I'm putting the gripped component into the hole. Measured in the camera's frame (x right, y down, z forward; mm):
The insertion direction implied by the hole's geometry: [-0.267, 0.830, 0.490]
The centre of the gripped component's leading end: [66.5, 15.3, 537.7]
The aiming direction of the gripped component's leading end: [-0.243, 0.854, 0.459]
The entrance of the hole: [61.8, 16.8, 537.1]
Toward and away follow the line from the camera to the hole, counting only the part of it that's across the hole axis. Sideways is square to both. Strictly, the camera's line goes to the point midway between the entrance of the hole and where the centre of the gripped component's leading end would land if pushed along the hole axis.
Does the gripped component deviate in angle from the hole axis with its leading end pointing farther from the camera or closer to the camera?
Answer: Closer
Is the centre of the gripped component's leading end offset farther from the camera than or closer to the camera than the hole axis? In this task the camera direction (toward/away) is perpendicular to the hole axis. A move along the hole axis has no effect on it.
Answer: Farther
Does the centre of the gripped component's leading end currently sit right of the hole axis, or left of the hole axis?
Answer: Right
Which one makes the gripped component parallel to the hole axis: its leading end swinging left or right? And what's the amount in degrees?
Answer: Left, 2°
